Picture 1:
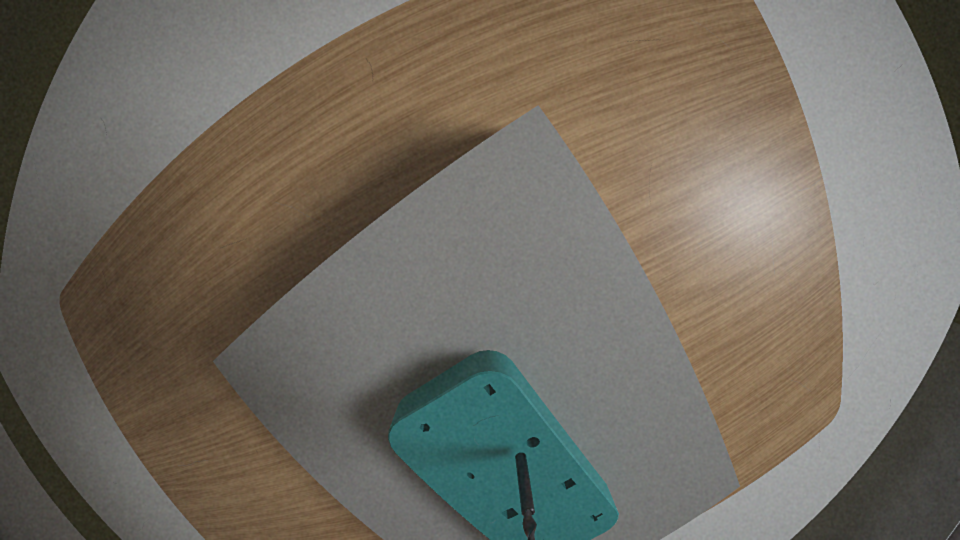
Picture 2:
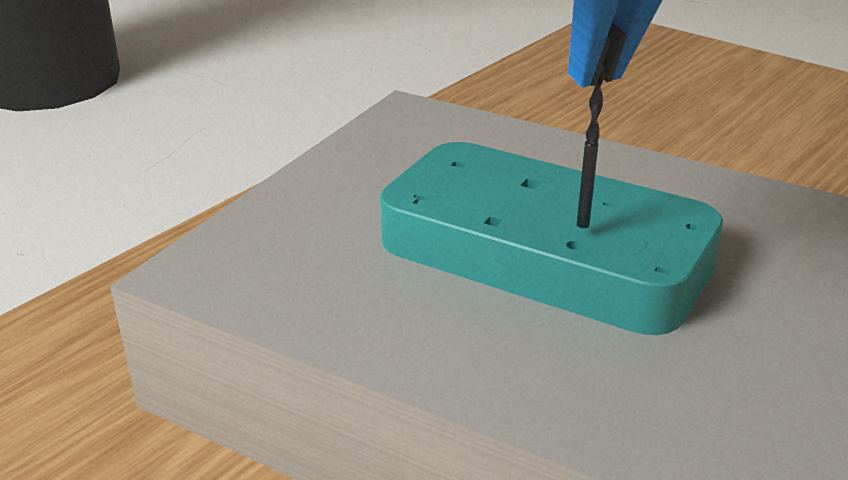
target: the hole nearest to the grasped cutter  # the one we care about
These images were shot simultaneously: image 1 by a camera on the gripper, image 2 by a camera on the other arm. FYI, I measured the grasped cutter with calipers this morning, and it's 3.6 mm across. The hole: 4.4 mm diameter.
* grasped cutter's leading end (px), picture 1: (520, 456)
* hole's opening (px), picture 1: (533, 442)
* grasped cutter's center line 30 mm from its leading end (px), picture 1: (529, 524)
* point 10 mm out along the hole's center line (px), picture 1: (537, 461)
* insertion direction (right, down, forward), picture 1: [0.00, -0.20, 0.98]
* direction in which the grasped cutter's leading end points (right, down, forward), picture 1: [0.02, -0.19, 0.98]
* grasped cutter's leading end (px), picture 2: (582, 225)
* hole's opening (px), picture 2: (574, 245)
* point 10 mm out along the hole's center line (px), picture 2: (576, 213)
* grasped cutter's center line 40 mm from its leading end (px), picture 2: (597, 92)
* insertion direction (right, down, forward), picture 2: [0.01, 0.84, 0.54]
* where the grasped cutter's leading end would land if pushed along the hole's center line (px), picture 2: (581, 236)
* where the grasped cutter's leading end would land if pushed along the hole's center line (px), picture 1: (519, 449)

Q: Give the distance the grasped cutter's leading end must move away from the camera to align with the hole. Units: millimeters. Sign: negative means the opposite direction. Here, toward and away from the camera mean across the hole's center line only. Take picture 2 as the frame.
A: -5

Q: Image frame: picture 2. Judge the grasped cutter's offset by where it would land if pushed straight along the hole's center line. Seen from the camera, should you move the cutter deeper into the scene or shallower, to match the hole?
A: Shallower

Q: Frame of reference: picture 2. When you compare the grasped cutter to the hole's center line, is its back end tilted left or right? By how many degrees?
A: right, 1 degree

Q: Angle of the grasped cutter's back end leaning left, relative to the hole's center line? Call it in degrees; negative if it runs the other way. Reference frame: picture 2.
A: -1

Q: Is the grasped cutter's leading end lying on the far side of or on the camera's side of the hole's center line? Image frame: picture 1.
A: far side

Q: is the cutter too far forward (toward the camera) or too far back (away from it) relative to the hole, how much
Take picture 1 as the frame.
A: too far back, 2 mm

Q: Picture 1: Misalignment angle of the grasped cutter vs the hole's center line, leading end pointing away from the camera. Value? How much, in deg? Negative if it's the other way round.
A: +1
